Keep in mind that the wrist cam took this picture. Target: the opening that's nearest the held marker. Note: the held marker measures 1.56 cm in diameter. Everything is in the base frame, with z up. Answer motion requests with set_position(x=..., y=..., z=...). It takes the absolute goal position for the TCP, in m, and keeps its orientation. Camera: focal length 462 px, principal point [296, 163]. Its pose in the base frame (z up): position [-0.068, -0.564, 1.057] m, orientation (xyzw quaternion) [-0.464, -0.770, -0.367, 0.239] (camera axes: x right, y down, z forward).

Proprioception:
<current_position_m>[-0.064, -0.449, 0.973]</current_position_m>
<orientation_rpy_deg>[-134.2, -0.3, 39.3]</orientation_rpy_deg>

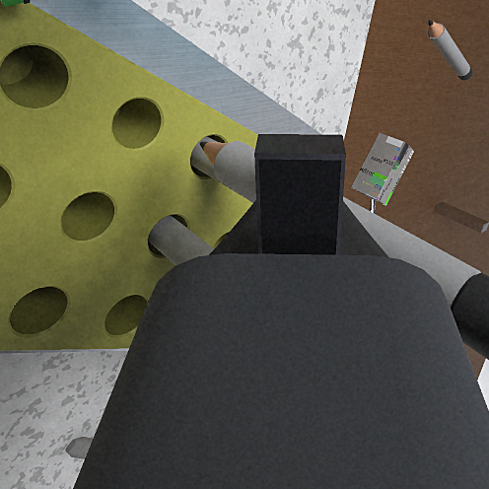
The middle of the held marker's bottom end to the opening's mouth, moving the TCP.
set_position(x=-0.059, y=-0.458, z=0.945)
